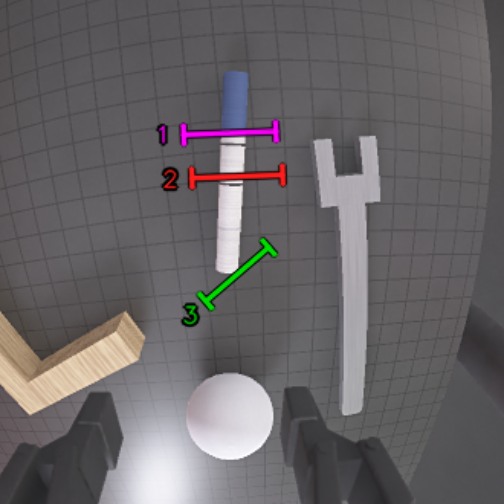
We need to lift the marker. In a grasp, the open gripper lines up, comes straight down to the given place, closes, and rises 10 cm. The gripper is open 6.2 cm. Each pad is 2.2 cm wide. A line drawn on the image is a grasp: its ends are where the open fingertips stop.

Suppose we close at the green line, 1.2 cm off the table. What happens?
It slips out as the fingers close.
